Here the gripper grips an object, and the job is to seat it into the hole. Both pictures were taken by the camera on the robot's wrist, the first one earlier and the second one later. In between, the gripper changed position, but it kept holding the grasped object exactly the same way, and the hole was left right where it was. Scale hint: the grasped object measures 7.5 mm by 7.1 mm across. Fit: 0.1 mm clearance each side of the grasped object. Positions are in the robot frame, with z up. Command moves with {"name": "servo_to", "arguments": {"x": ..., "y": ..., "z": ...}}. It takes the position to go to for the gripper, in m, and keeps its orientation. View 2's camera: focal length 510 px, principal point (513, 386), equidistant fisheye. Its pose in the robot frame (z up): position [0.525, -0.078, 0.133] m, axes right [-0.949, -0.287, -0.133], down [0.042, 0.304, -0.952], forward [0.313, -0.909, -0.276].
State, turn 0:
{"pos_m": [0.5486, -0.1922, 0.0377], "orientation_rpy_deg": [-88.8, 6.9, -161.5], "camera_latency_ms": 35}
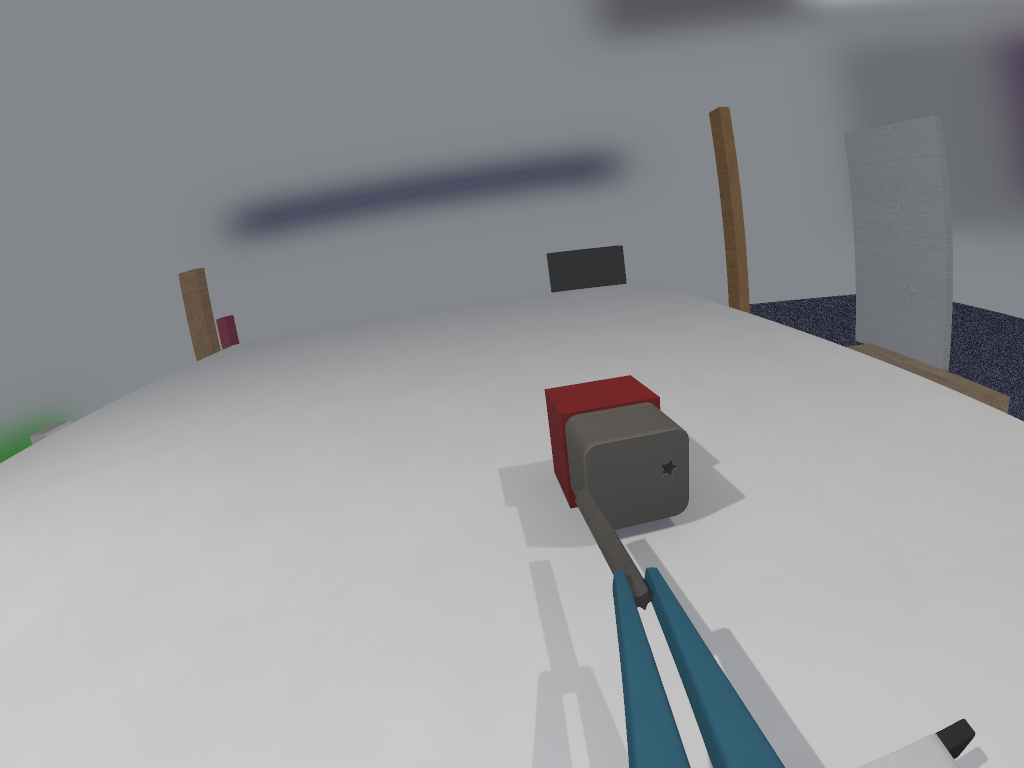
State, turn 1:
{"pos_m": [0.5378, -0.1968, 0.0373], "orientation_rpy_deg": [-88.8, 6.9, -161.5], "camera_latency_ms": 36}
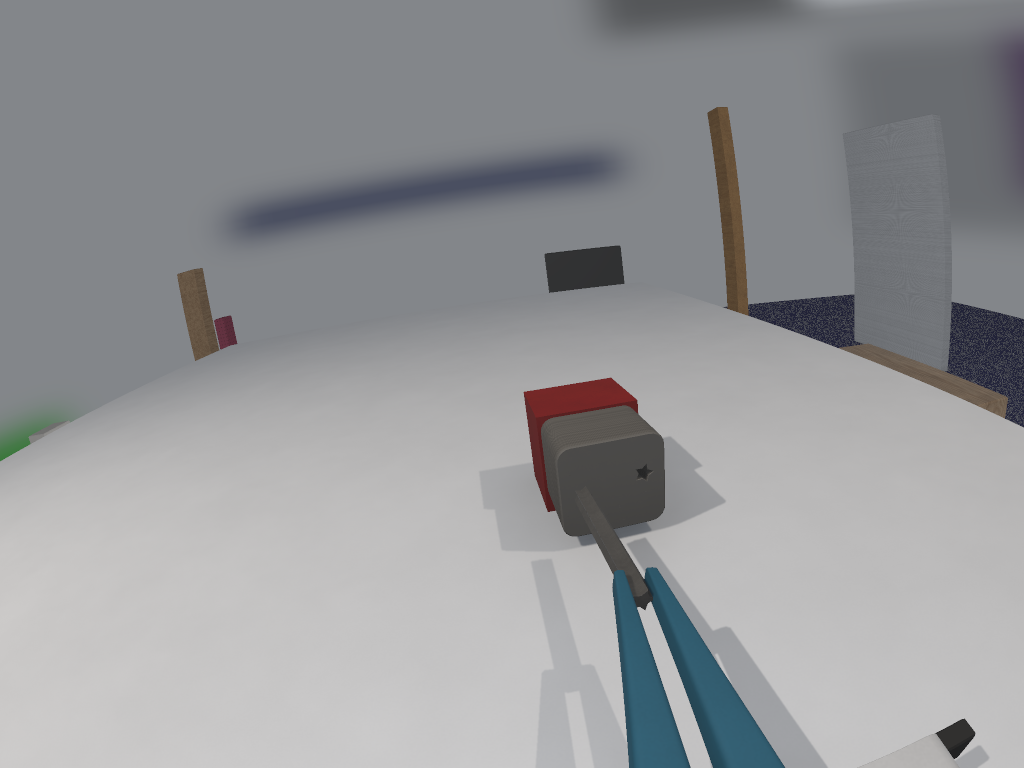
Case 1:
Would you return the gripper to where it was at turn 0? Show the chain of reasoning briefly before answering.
Now at [0.5378, -0.1968, 0.0373]
Move by [0.0108, 0.0046, 0.0004]
x: 0.5378 + 0.0108 = 0.5486
y: -0.1968 + 0.0046 = -0.1922
z: 0.0373 + 0.0004 = 0.0377
Answer: {"name": "servo_to", "arguments": {"x": 0.5486, "y": -0.1922, "z": 0.0377}}

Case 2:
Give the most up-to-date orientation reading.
[-88.8, 6.9, -161.5]
